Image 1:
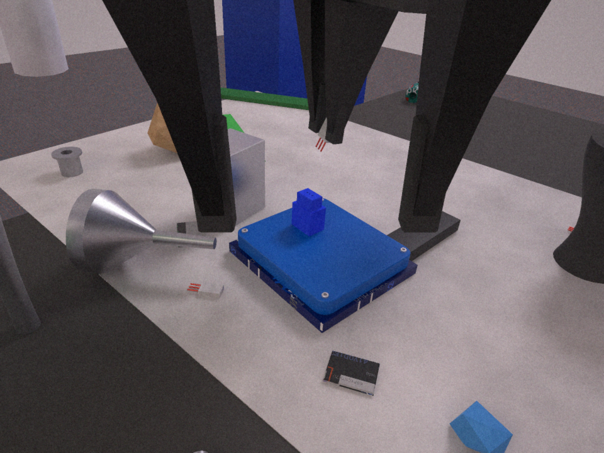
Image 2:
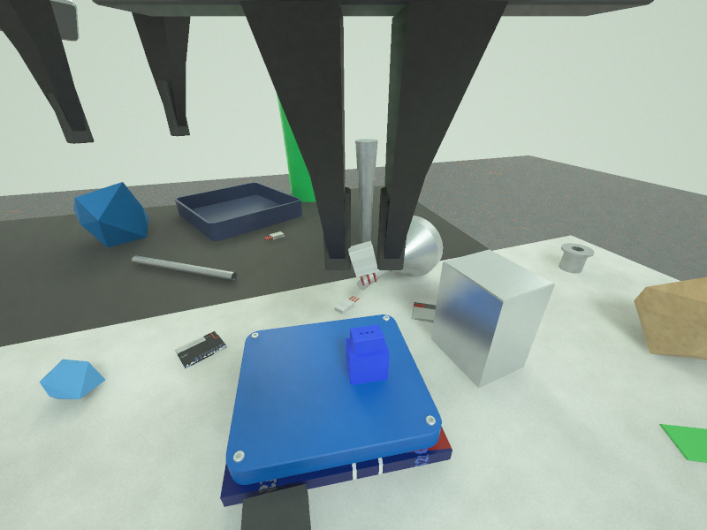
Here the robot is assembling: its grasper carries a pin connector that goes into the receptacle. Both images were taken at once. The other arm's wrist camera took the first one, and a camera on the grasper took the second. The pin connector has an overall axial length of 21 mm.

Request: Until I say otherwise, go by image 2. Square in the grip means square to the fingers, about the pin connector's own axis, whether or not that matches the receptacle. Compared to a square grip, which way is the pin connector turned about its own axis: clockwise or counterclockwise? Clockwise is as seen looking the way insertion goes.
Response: counterclockwise

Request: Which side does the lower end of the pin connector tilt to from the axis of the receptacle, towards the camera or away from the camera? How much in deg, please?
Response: 19° away

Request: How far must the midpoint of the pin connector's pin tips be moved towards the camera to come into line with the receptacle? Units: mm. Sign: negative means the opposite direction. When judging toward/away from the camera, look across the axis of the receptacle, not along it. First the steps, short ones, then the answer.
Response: Image 2: lower end at (369, 282), receptacle at (366, 332)
Image 1: lower end at (318, 149), receptacle at (309, 193)
Let g be the gap along the axis, d the offset away from image 2's camera, and s the offset to the right in image 2
s ≈ 0.9 mm
In image 2 it looks 19.5 mm out along the axis: 0.74 g + 0.67 d = 19.5
In image 1 it looks 27.9 mm out along the axis: 0.87 g - 0.24 d + 0.43 s = 27.9
Solving: g = 30.4 mm, d = -4.5 mm
Answer: -4.5
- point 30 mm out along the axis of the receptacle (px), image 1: (312, 151)
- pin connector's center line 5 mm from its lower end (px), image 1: (321, 142)
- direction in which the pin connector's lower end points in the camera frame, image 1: [-0.41, 0.75, 0.52]
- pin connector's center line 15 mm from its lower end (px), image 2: (362, 257)
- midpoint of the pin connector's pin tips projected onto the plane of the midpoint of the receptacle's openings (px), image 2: (368, 339)
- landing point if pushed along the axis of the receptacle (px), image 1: (315, 191)
